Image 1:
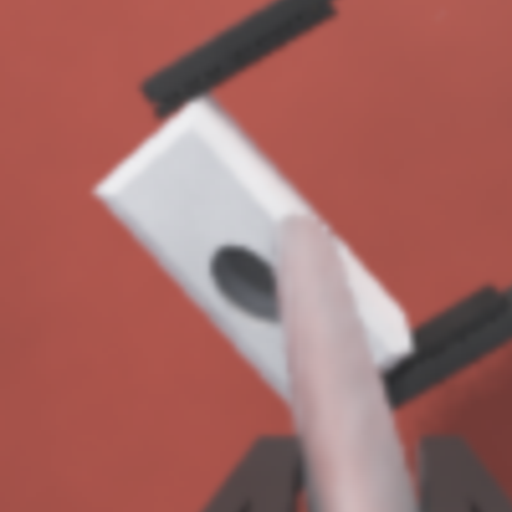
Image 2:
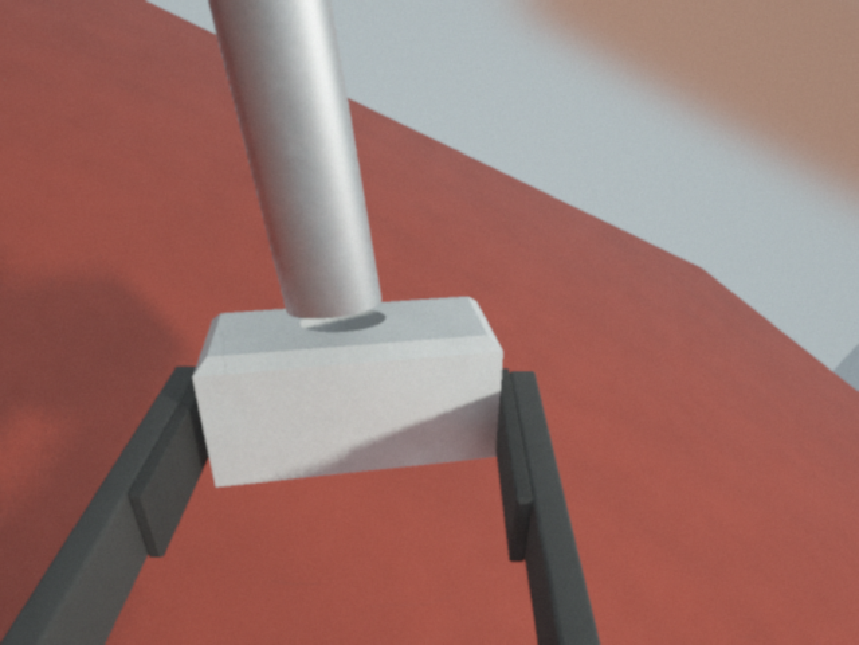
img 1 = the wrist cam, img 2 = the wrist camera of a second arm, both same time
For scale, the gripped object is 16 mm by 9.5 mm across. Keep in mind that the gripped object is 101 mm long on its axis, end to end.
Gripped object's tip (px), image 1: (309, 259)
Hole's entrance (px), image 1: (250, 286)
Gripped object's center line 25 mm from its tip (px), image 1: (321, 314)
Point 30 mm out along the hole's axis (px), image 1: (238, 336)
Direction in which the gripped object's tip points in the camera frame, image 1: [-0.10, -0.37, 0.92]
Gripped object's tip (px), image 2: (334, 305)
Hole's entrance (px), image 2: (343, 320)
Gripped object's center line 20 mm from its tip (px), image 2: (309, 187)
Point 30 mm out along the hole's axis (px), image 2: (331, 160)
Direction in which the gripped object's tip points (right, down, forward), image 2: [0.11, 0.88, 0.47]
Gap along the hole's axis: 8.6 mm
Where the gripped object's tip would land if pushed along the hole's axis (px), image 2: (337, 349)
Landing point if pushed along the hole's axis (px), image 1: (309, 247)
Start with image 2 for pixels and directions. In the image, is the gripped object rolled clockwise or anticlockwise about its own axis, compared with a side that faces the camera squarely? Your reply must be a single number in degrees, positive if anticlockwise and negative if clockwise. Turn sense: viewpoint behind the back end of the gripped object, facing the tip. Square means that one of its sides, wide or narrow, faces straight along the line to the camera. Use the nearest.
-13
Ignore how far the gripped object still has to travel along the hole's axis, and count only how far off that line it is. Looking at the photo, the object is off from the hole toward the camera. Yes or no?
Yes
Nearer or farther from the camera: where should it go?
farther
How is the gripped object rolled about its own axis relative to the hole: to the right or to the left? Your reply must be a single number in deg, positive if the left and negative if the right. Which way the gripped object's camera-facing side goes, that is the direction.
9
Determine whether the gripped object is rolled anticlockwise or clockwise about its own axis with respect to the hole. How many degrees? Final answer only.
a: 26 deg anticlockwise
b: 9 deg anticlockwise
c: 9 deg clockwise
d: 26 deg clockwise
c
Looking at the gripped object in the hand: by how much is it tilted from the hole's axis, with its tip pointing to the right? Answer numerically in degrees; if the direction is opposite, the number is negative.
7
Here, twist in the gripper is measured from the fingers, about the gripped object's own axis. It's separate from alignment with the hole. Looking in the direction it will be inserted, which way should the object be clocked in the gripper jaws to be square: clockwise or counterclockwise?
Clockwise
